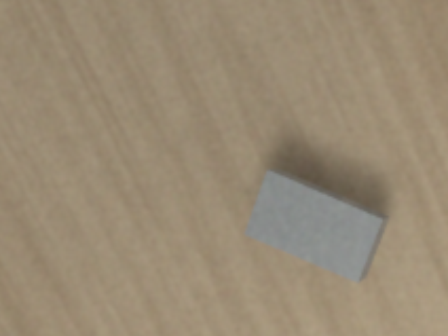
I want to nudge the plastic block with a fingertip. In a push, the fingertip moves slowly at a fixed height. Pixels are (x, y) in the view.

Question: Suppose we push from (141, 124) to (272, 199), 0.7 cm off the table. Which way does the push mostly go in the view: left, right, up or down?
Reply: right

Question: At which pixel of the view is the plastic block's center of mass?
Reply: (318, 225)

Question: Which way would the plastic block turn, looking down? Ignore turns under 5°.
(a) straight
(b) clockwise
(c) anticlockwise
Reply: a
